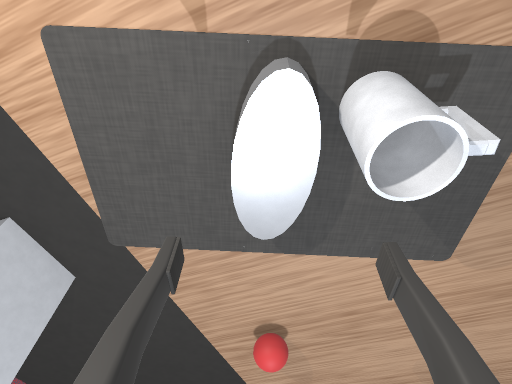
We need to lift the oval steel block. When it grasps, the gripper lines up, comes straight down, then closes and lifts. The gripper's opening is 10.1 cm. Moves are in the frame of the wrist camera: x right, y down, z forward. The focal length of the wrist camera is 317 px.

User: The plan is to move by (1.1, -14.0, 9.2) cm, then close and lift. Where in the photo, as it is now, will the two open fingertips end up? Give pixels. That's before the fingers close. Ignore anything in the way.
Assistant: (223, 55) and (348, 56)

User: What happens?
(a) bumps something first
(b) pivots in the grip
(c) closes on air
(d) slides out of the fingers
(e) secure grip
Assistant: d

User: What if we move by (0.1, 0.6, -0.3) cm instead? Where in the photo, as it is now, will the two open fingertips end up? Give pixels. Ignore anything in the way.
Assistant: (183, 261) and (382, 266)

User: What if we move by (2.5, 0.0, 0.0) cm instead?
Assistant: (231, 248) and (427, 253)

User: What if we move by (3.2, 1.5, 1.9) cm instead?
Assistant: (245, 269) and (421, 273)

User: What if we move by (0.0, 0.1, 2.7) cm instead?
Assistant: (193, 241) and (361, 245)
